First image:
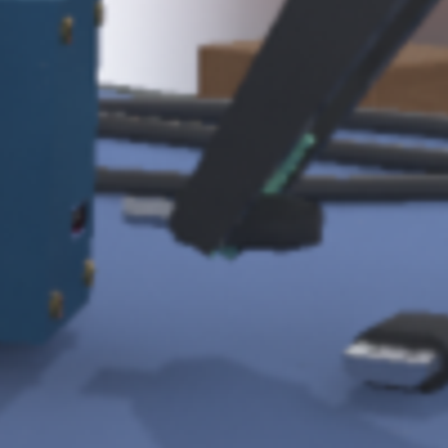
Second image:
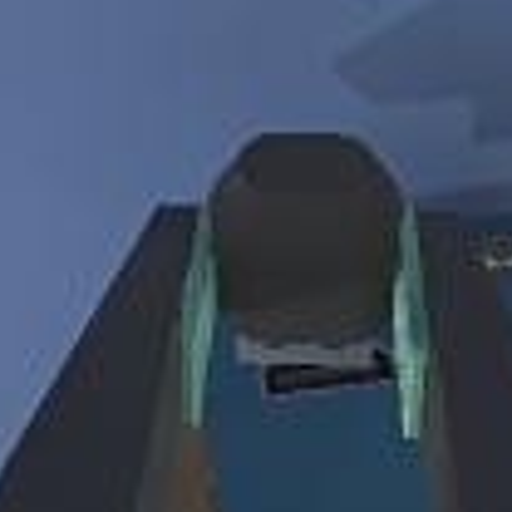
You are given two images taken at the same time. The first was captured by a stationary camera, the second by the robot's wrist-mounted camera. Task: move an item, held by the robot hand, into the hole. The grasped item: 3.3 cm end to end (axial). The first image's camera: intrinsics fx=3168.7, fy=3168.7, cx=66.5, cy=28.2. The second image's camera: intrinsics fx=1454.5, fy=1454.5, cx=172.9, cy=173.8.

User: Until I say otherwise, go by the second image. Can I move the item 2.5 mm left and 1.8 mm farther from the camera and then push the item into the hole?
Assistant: No. That move goes the wrong way. Roll the item 11° counterclockwise, as seen from its rear end. Move the item 2.5 mm right and 1.8 mm farther from the camera. Then push it straight in.
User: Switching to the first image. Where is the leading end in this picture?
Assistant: x=129, y=211
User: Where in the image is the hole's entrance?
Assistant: x=79, y=219
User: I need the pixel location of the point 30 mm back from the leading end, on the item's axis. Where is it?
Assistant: x=301, y=224
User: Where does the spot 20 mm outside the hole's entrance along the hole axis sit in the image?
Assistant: x=193, y=227
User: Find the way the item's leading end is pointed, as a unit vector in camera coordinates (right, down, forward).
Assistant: [-0.98, -0.06, 0.21]
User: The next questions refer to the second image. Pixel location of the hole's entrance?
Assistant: x=327, y=368
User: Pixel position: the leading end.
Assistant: x=304, y=347
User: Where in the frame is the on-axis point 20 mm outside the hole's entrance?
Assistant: x=326, y=274
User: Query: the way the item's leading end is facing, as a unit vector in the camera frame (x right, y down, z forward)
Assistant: [0.07, 0.58, 0.81]
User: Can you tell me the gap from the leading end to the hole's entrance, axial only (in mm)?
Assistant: 8.3 mm
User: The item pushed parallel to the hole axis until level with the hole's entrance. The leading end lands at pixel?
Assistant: x=305, y=383
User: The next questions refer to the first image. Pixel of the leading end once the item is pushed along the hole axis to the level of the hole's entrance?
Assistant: x=82, y=208
